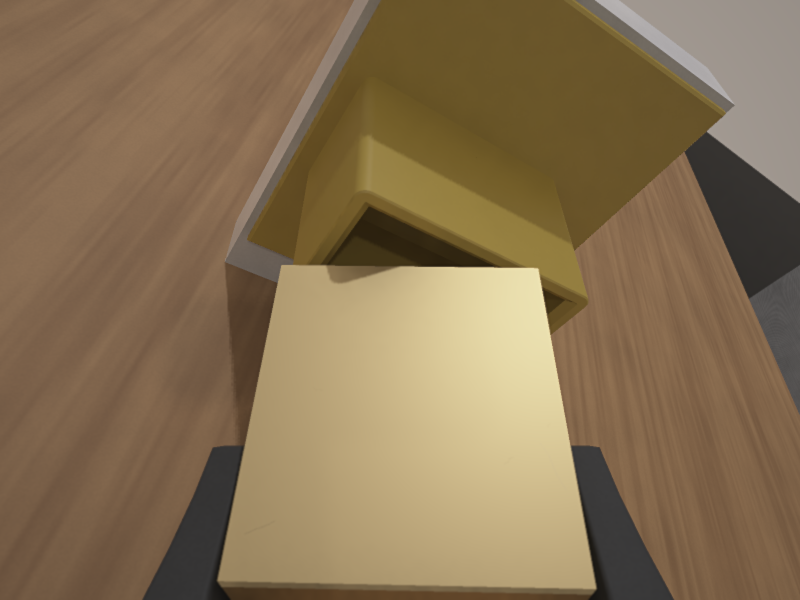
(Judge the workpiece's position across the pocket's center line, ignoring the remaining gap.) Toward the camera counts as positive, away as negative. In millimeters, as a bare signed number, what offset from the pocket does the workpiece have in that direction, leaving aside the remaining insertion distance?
3.9
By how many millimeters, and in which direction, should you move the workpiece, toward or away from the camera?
3.9 mm away from the camera
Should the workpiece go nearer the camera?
No
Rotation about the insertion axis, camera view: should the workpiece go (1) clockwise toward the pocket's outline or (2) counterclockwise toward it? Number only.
1
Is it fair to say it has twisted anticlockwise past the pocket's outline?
Yes
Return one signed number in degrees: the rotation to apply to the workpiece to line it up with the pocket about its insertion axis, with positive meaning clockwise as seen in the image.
32
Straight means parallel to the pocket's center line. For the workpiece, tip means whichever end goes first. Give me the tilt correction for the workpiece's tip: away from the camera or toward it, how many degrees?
Away from the camera, 2°
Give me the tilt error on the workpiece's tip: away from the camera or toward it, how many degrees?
Toward the camera, 2°
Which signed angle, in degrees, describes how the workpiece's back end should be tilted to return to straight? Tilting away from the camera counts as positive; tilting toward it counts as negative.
-2°
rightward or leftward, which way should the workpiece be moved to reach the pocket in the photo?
rightward
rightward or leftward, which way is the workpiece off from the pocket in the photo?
leftward
